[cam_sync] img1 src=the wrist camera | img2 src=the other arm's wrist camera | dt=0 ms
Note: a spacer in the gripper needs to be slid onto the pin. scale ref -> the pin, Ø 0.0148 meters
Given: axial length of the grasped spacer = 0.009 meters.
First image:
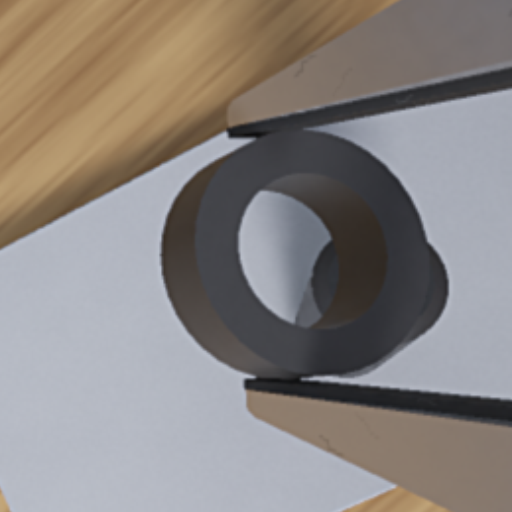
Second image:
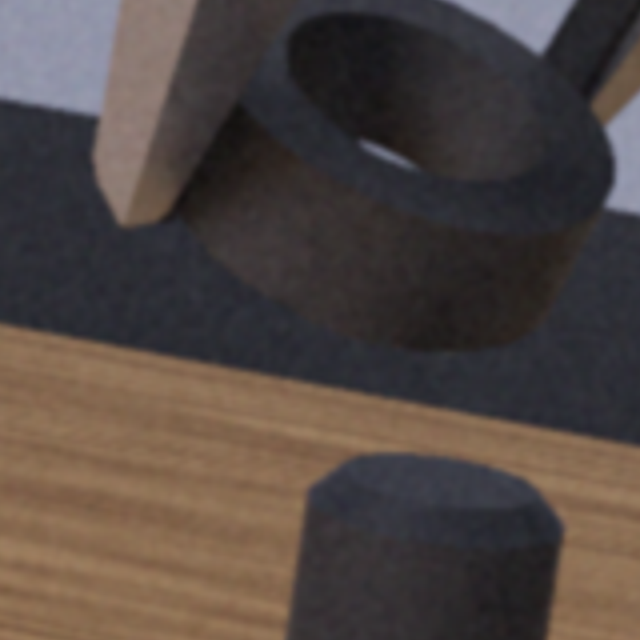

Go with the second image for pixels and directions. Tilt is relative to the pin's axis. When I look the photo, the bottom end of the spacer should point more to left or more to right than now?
right
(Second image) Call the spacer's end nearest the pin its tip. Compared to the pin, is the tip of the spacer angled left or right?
Left.
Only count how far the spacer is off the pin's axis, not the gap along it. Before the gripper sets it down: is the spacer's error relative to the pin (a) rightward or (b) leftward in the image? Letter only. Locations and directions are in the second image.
b
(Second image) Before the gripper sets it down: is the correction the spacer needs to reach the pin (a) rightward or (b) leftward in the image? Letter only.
a
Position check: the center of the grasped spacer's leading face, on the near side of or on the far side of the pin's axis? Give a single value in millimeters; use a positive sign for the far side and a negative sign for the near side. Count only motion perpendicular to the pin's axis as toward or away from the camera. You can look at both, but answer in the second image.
10
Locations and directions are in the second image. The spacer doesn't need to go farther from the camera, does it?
No, it doesn't.
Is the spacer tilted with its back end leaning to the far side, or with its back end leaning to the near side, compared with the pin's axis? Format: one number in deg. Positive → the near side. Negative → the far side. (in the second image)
23
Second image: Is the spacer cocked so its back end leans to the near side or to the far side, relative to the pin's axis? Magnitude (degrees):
near side, 23°
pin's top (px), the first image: [380, 281]
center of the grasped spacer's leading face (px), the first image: [269, 263]
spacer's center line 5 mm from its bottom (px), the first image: [293, 256]
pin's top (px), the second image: [441, 479]
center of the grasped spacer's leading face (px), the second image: [358, 214]
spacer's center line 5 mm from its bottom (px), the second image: [390, 147]
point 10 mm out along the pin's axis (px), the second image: [467, 306]
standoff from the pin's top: 13 mm
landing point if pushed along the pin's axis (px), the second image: [327, 421]
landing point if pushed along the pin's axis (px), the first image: [267, 280]
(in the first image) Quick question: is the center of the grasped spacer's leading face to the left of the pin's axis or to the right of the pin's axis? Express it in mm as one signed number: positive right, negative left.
-12
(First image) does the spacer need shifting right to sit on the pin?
yes
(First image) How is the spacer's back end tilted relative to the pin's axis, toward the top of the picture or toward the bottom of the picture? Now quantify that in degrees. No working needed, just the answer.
down, 2°
